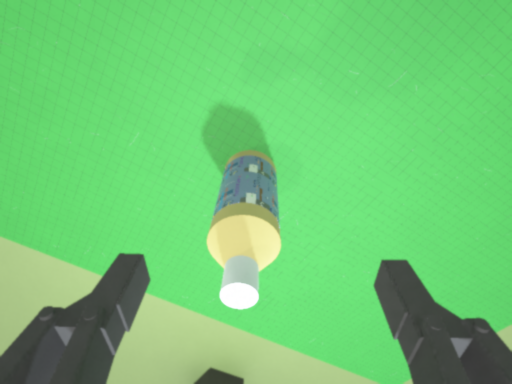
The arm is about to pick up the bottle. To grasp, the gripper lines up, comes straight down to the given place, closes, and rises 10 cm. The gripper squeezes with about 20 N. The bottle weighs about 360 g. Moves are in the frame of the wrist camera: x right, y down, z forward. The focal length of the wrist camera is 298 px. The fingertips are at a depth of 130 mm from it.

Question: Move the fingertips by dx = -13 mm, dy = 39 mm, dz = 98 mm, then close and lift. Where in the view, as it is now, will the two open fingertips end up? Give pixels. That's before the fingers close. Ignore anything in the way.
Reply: (176, 286) and (307, 289)

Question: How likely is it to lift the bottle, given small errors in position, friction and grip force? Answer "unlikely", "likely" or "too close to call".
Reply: likely

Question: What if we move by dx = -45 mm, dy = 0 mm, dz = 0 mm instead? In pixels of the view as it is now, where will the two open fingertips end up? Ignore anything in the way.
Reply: (45, 267) and (273, 272)

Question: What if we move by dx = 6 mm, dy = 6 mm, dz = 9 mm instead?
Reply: (167, 275) and (382, 281)
